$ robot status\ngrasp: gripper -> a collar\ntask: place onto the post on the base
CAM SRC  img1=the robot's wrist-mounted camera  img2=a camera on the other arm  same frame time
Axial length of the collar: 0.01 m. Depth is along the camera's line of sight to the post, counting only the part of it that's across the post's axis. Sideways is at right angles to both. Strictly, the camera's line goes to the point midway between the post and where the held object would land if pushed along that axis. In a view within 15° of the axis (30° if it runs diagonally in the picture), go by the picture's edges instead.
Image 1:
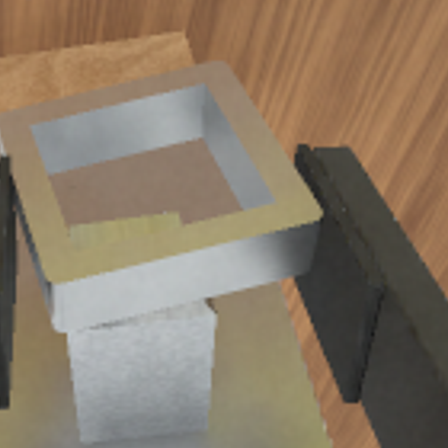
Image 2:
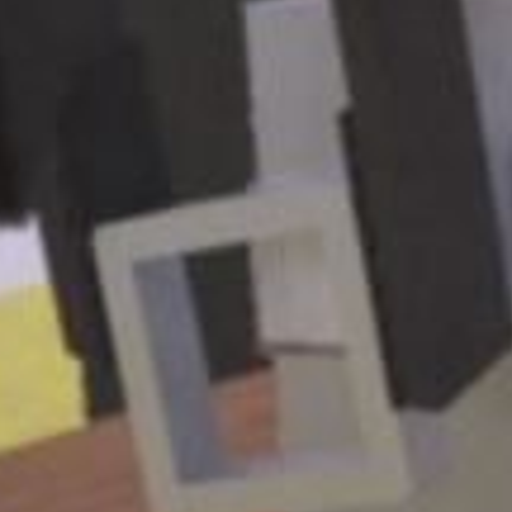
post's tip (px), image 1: (130, 258)
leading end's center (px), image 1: (145, 214)
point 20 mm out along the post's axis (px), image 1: (126, 143)
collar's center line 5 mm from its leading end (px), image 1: (145, 188)
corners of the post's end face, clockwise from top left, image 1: (68, 226), (178, 212), (198, 295), (79, 309)
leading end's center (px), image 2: (294, 341)
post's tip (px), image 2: (315, 274)
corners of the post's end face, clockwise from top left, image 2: (251, 206), (369, 206), (380, 344), (263, 341)
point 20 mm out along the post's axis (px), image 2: (215, 309)
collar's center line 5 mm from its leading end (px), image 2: (270, 350)
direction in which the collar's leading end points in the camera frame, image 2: [0.50, -0.08, 0.86]
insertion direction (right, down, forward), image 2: [0.50, -0.08, 0.86]
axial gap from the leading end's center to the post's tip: 0.05 cm
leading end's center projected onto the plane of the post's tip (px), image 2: (296, 340)
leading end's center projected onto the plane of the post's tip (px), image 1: (145, 217)
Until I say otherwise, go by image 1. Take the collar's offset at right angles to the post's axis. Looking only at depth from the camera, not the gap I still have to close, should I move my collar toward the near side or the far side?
Toward the near side.
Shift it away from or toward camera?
Toward
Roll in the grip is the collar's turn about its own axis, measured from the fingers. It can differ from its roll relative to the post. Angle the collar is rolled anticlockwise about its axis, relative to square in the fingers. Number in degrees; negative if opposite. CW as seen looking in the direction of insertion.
13
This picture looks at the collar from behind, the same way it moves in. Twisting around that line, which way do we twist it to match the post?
Clockwise.
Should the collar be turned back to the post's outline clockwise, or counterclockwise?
clockwise
